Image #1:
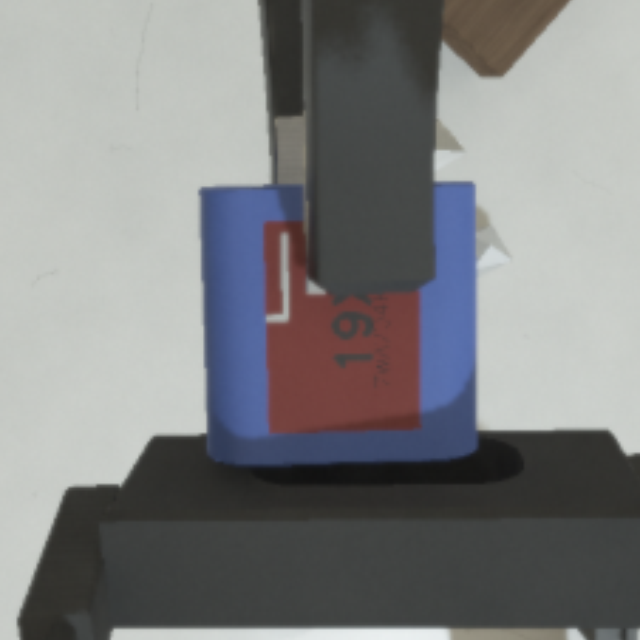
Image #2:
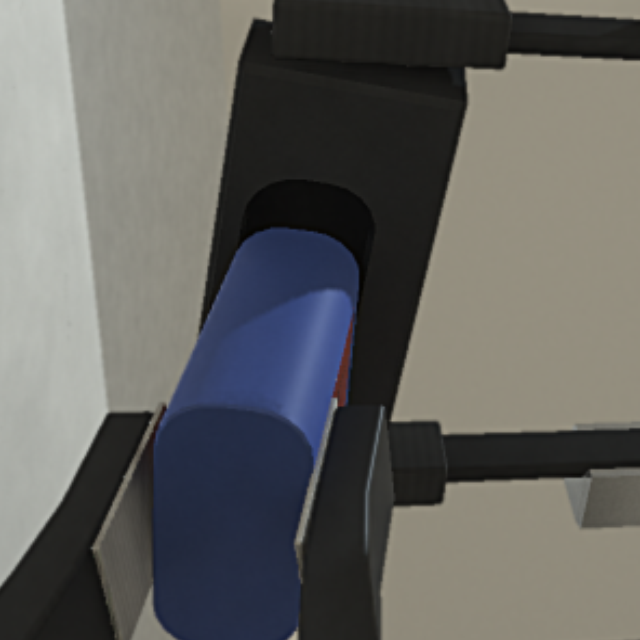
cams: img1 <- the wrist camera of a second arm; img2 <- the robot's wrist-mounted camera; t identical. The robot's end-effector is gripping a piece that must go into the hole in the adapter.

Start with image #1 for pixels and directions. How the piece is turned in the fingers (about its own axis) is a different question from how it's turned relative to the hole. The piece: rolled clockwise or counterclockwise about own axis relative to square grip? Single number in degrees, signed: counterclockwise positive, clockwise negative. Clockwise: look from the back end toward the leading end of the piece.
-10
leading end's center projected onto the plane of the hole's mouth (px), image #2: x=293, y=331
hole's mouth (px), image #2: x=296, y=296

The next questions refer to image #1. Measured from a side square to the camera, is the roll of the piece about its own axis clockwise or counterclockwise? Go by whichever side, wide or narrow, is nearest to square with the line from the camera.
counterclockwise

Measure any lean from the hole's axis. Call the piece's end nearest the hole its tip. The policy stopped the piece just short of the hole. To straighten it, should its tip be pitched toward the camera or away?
Its tip should be pitched away from the camera.

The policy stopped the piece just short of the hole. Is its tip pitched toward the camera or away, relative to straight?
Its tip is pitched toward the camera.

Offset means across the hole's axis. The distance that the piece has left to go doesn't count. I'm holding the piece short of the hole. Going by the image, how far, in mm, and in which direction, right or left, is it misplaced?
7.0 mm, left

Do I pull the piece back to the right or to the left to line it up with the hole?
right
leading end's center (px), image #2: x=292, y=341
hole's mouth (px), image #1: x=385, y=459
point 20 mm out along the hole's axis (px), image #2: x=282, y=377
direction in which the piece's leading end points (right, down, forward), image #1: [0.02, 0.99, 0.11]
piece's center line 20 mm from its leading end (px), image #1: x=339, y=323
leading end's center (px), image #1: x=342, y=446
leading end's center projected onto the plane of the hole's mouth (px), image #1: x=342, y=461

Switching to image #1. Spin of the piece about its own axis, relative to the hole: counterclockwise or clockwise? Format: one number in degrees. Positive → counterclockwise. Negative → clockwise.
5
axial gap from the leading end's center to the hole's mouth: 2.5 mm
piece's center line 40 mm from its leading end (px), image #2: x=233, y=527
